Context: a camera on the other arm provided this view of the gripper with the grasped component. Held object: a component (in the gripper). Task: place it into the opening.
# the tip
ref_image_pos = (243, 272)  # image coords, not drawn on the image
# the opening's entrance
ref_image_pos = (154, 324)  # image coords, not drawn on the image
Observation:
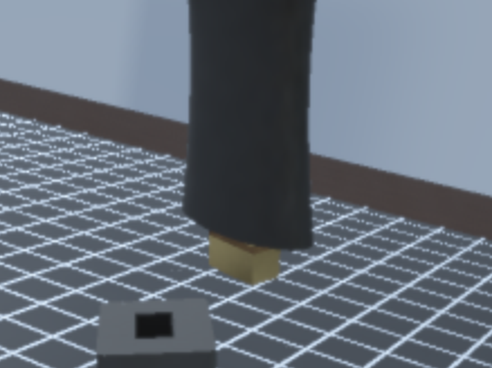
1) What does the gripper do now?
Tilt the component's rear end 5° away from the viewer, pivoting on its tip. Twist it 35° clockwise, as seen from its rear end. Move the component 9 mm to the left. Then slide it straight in.
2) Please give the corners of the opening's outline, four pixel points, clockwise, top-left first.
(136, 313), (171, 312), (173, 336), (136, 338)
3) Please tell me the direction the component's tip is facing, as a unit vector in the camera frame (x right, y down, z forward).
[0.06, 0.91, 0.42]
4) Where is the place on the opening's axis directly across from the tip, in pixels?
(152, 274)
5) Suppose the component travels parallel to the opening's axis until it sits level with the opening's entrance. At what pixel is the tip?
(244, 322)
